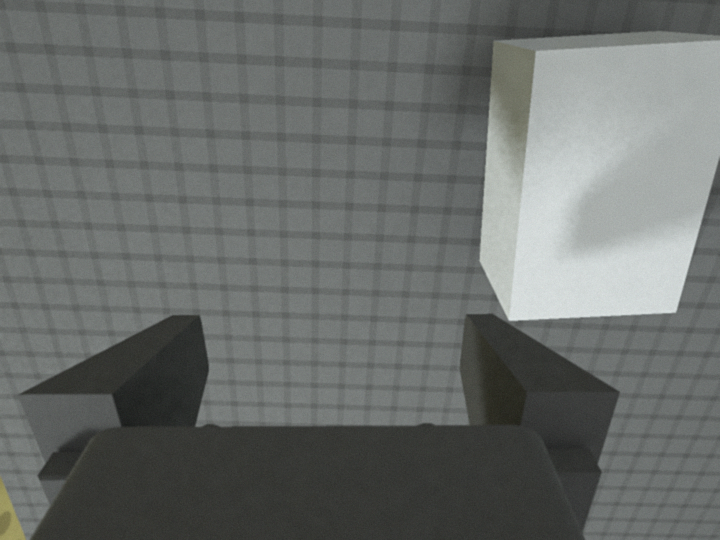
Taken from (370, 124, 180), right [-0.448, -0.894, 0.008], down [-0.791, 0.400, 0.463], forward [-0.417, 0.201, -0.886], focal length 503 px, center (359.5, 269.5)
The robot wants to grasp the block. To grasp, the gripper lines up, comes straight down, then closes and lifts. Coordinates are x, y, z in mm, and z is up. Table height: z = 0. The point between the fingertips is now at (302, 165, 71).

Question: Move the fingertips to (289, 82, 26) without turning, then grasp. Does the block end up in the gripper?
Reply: Yes.

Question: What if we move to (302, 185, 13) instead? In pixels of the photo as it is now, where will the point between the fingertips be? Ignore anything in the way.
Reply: (293, 270)

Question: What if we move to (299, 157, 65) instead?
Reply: (367, 328)

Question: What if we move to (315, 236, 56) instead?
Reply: (111, 369)

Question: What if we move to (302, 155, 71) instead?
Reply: (368, 326)
